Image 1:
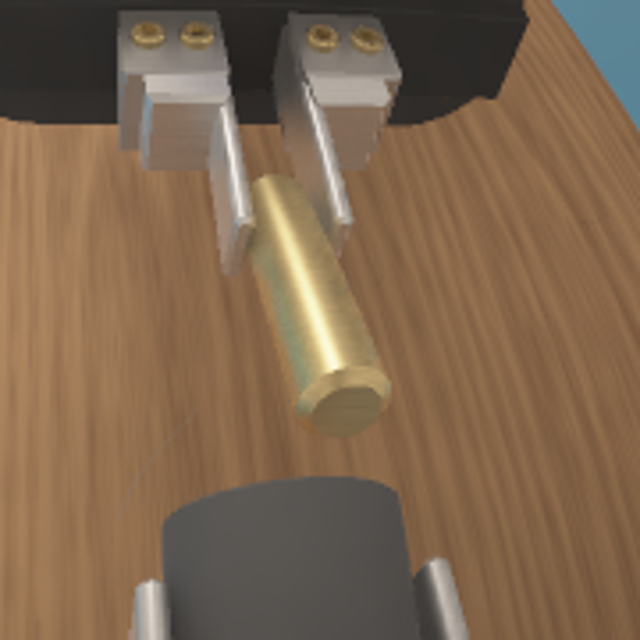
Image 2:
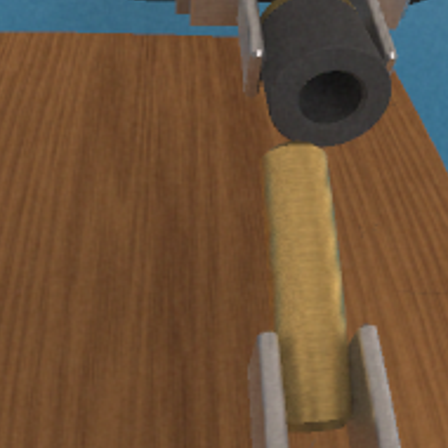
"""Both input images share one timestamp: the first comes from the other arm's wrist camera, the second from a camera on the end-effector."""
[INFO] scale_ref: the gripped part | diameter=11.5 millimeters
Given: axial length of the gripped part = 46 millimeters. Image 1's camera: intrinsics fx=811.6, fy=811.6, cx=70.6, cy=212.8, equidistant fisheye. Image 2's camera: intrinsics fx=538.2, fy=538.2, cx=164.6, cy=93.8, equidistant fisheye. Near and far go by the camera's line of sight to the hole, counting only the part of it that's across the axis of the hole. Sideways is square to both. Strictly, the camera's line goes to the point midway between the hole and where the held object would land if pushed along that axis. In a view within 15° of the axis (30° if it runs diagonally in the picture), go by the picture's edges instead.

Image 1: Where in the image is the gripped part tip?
[347, 412]
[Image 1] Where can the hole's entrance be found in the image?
[280, 517]
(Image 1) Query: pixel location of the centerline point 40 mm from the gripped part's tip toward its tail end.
[278, 222]
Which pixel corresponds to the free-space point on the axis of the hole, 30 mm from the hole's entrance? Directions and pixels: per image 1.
[250, 278]
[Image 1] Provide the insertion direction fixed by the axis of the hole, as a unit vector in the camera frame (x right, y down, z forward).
[-0.01, 0.77, -0.63]
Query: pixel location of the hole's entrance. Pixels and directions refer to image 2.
[331, 101]
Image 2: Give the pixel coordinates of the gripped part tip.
[292, 152]
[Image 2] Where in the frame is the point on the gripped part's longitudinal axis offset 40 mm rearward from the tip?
[312, 392]
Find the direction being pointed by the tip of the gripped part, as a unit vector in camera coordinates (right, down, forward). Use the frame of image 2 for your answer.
[0.01, -0.83, 0.55]
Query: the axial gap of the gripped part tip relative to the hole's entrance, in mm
12.4 mm
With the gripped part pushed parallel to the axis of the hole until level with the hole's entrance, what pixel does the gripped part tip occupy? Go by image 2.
[281, 107]
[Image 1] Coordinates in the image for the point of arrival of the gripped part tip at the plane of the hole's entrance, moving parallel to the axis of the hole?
[363, 515]
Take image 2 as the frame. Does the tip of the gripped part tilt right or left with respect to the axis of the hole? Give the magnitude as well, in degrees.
Right, 6.3°
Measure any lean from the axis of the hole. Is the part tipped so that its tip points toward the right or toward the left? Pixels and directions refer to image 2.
Its tip points toward the right.
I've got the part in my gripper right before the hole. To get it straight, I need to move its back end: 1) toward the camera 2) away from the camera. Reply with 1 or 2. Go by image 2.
1
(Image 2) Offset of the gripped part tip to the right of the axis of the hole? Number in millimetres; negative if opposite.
-9.5
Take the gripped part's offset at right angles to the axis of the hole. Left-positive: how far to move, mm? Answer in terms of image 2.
-9.5 mm
